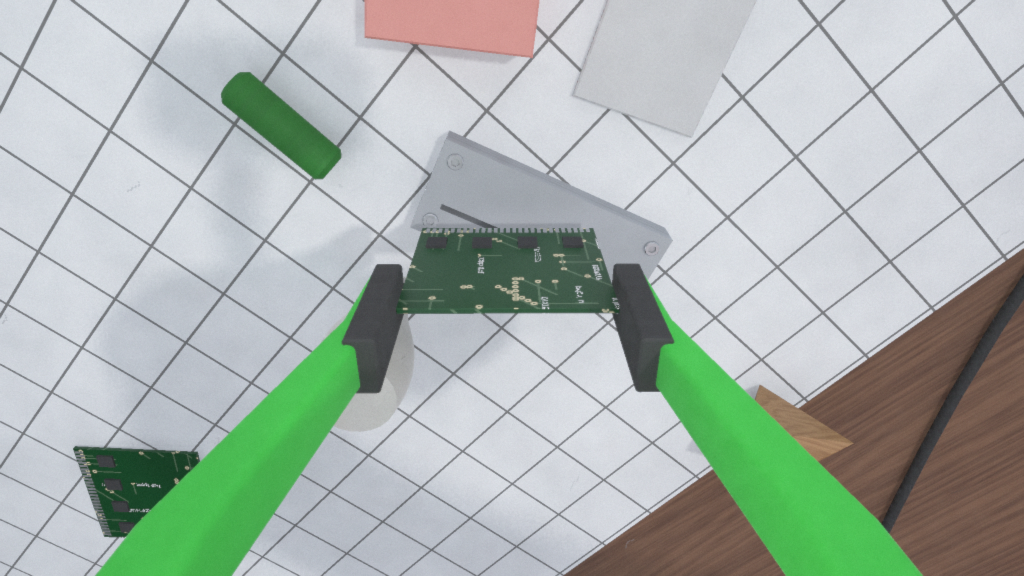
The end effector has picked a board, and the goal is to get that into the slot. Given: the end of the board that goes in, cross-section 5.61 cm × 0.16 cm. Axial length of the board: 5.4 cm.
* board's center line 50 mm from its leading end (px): x=508, y=304
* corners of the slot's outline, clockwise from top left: x=443, y=204, x=588, y=265, x=585, y=270, x=440, y=209
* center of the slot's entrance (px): x=516, y=238
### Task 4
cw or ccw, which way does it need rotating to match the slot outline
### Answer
cw
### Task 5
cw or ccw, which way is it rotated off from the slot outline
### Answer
ccw
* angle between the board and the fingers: 0.0 degrees
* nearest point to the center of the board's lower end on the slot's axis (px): x=516, y=248
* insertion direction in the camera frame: [-0.01, -0.46, 0.89]
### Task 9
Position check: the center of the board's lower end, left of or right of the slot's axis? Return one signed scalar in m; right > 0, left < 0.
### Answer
-0.0028
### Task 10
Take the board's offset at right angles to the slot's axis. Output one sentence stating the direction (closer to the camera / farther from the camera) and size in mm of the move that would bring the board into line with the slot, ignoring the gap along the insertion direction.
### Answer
Move it 6.9 mm farther from the camera.
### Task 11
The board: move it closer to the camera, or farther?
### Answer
Farther
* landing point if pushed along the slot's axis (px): x=507, y=220
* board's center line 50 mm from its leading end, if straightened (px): x=508, y=304
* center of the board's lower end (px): x=507, y=230
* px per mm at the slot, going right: 2.9
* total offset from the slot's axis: 0.0075 m
